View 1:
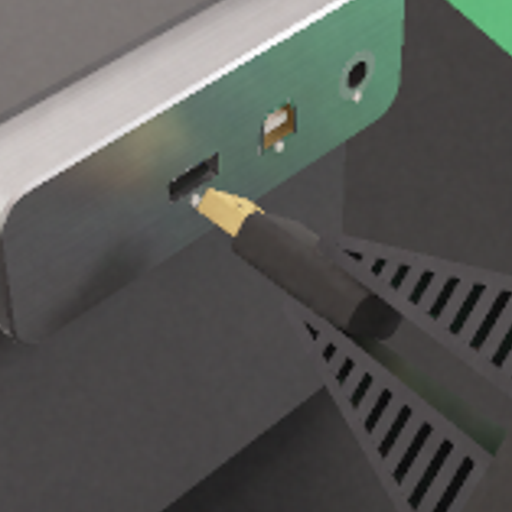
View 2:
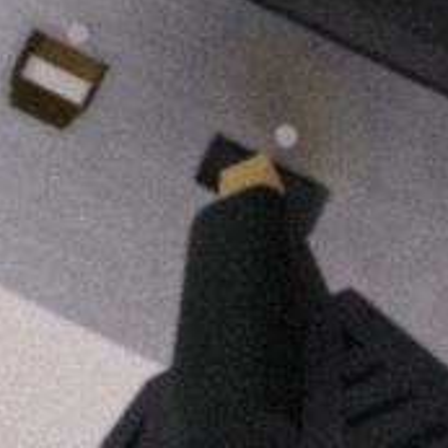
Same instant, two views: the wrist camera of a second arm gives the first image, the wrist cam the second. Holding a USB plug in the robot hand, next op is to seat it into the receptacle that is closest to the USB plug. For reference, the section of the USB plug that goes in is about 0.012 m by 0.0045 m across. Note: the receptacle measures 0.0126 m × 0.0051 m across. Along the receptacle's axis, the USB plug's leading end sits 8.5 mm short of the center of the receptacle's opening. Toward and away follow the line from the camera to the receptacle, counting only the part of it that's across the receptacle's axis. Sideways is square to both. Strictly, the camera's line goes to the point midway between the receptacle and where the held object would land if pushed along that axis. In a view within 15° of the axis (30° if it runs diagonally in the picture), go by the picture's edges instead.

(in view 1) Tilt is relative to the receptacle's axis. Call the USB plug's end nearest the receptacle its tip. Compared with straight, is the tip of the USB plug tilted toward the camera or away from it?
The tip is tilted 4° away from the camera.
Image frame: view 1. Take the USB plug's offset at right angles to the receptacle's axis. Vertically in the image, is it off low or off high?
Low
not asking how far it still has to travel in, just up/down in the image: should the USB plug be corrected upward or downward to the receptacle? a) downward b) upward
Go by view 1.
b
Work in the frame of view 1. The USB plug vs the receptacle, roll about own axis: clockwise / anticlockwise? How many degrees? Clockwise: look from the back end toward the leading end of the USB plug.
Clockwise, 41 degrees
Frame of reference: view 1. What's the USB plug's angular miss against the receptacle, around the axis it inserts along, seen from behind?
41 degrees clockwise
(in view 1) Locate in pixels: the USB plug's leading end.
(221, 204)
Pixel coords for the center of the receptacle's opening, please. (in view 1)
(193, 178)
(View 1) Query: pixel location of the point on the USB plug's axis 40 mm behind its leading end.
(377, 317)
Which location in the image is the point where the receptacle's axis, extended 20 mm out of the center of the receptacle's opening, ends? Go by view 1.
(271, 228)
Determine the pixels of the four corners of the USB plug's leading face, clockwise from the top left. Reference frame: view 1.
(207, 187), (247, 199), (235, 220), (195, 209)
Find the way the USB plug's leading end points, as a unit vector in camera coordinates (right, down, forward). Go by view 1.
[-0.63, -0.45, 0.63]
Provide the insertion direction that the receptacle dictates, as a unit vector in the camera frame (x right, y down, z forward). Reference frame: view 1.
[-0.68, -0.44, 0.58]
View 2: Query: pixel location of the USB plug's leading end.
(269, 221)
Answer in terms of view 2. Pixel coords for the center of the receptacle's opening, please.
(262, 185)
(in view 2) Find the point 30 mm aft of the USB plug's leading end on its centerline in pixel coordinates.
(272, 429)
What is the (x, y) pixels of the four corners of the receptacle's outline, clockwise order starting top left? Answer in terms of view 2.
(215, 132), (332, 190), (309, 238), (192, 180)
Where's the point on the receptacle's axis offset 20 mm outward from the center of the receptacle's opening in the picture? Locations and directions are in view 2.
(248, 278)
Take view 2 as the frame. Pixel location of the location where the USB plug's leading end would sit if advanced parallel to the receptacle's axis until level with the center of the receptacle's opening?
(274, 185)
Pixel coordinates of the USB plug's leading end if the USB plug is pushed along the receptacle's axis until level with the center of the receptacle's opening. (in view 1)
(189, 183)
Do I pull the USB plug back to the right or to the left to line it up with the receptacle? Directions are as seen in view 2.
left
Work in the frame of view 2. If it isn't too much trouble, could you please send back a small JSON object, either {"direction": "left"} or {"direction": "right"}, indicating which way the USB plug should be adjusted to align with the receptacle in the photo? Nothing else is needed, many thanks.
{"direction": "left"}
